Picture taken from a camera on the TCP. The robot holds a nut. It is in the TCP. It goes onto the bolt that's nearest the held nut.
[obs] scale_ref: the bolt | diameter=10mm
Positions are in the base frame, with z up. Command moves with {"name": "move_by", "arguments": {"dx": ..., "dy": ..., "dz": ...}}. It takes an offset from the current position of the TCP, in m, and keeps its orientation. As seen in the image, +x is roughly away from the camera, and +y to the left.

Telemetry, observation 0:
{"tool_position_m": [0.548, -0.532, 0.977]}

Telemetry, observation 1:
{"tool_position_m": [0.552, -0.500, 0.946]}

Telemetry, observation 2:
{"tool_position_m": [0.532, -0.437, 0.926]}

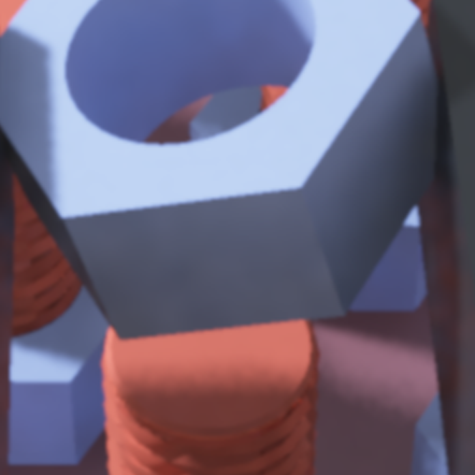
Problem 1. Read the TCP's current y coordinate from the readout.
-0.437 m

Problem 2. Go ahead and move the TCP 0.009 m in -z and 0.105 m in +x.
{"name": "move_by", "arguments": {"dx": 0.105, "dy": 0.000, "dz": -0.009}}

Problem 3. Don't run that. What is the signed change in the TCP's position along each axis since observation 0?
[-0.016, 0.095, -0.051]
